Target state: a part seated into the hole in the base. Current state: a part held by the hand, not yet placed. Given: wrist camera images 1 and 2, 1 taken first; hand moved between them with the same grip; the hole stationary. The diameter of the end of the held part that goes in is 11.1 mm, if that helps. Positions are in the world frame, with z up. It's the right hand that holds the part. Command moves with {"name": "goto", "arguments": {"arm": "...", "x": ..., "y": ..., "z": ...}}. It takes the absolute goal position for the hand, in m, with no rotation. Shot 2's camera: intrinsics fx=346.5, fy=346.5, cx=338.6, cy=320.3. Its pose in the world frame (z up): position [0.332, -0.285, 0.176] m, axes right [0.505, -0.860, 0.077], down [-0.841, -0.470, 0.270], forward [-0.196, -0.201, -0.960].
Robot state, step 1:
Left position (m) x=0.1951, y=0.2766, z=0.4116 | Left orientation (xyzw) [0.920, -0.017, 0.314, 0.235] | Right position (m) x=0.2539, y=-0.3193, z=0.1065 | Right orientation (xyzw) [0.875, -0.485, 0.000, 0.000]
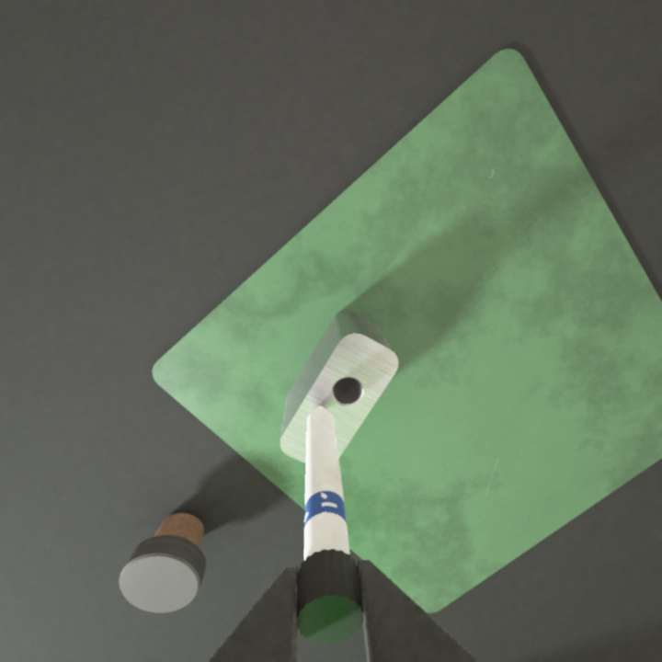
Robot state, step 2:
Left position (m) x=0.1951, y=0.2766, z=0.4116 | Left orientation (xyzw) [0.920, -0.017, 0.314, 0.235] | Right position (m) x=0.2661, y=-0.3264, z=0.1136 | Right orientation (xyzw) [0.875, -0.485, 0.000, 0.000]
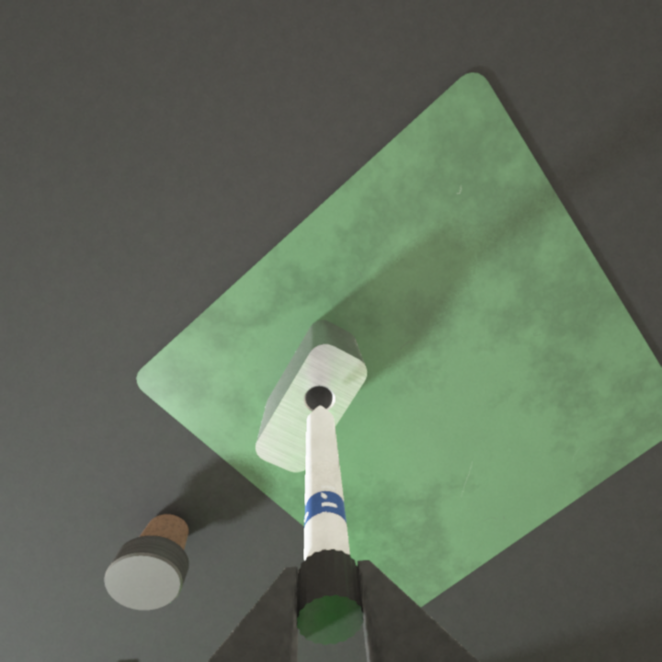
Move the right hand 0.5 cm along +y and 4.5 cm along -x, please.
{"name": "goto", "arguments": {"arm": "right", "x": 0.2211, "y": -0.3214, "z": 0.1136}}
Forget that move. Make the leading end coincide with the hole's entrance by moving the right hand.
{"name": "goto", "arguments": {"arm": "right", "x": 0.2666, "y": -0.3259, "z": 0.1063}}
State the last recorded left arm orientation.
[0.920, -0.017, 0.314, 0.235]
